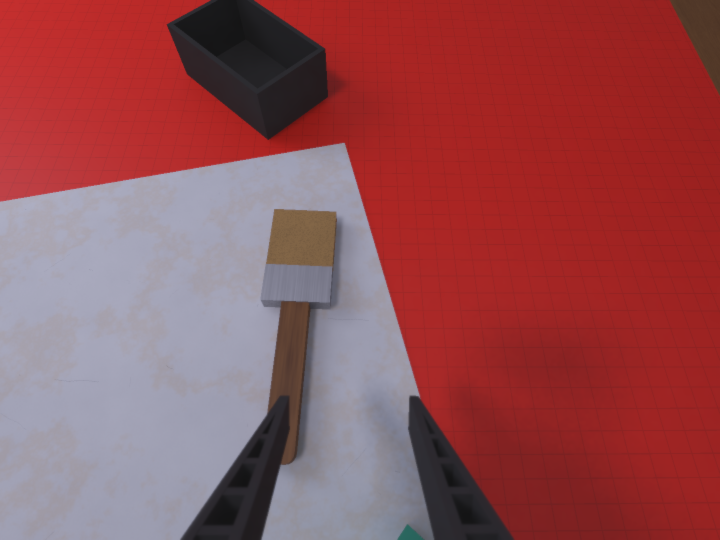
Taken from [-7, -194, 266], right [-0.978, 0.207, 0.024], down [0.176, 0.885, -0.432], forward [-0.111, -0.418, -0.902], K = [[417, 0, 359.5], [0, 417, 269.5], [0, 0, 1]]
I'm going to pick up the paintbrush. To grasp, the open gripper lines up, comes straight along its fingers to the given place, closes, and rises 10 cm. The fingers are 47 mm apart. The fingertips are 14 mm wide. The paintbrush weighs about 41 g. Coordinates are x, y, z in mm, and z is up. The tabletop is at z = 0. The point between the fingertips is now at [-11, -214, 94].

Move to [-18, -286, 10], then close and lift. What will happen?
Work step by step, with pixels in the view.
Open fingertips: [301, 311] and [374, 312]
Their height above the table: 10 mm
Way in: a finger hits the paintbrush at [300, 325].
Answer: A finger hits the paintbrush on the way in.
